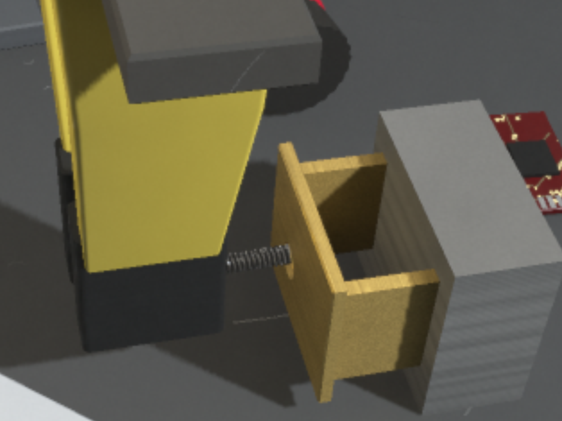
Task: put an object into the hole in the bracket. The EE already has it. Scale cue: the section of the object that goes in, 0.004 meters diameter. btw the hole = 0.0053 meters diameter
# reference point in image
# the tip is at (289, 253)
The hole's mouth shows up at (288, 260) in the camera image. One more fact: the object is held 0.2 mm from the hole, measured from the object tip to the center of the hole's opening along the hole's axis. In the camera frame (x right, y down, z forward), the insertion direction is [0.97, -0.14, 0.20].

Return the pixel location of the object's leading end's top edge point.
(287, 243)
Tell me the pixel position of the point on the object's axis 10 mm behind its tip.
(236, 262)
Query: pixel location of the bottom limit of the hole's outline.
(290, 274)
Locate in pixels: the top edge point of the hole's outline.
(286, 246)
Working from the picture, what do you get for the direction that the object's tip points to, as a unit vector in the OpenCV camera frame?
[0.97, -0.16, 0.19]
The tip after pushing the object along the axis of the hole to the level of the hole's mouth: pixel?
(290, 253)
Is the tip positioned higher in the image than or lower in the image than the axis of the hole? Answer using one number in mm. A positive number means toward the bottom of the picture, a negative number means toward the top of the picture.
-1.2
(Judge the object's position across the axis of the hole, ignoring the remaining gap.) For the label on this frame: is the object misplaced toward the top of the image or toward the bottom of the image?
Top
